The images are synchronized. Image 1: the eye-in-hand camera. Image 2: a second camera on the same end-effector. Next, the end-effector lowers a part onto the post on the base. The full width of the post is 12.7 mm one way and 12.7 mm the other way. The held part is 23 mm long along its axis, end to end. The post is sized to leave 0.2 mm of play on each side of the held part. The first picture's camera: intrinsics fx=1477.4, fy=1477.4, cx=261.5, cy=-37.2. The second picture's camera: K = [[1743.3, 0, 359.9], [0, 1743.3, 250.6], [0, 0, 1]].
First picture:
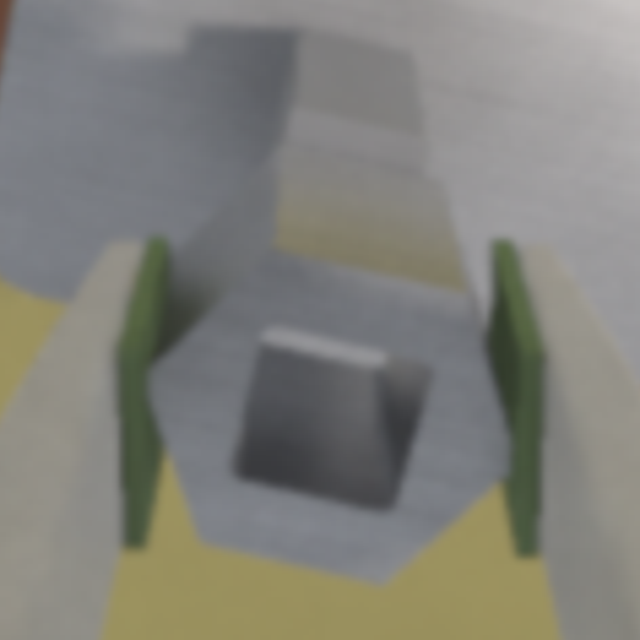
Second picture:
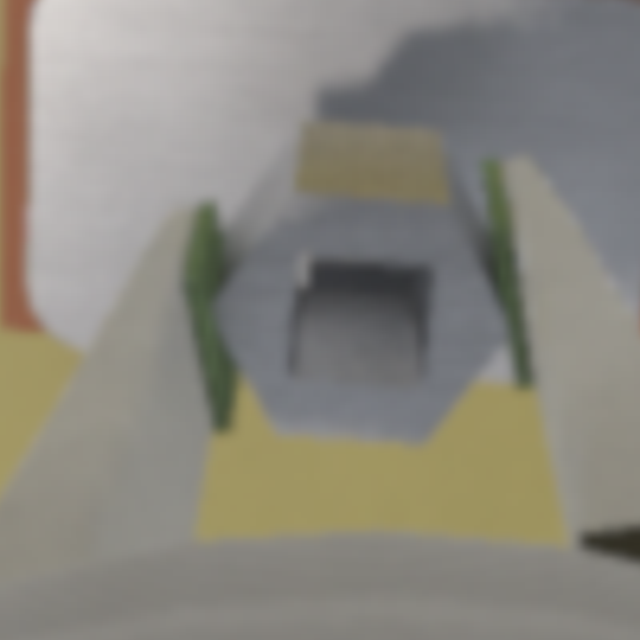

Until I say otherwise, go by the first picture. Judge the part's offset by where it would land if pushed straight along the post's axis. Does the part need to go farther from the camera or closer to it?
Closer to the camera, by 9 mm.

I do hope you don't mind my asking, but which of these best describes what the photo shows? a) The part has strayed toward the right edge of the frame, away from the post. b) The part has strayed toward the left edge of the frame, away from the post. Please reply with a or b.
b

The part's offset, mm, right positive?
-1 mm
